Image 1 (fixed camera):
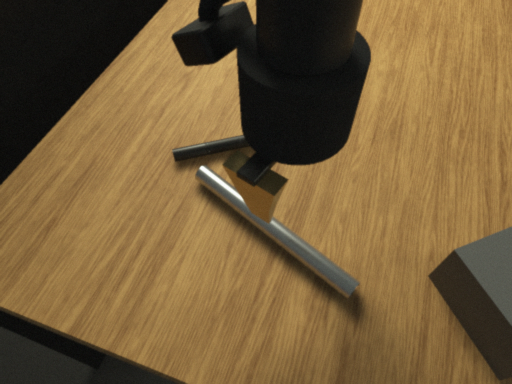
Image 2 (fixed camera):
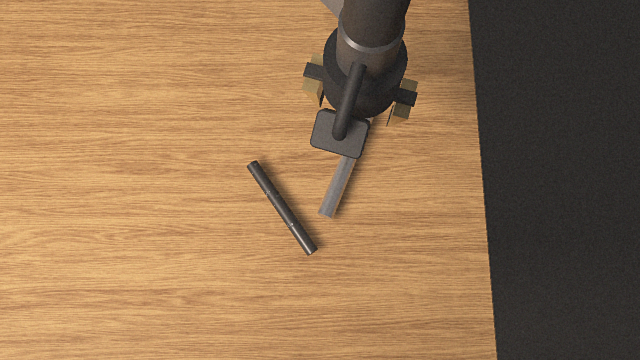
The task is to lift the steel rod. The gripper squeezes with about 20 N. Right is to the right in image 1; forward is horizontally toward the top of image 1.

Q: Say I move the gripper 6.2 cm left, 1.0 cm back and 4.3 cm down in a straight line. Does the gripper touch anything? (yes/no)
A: no
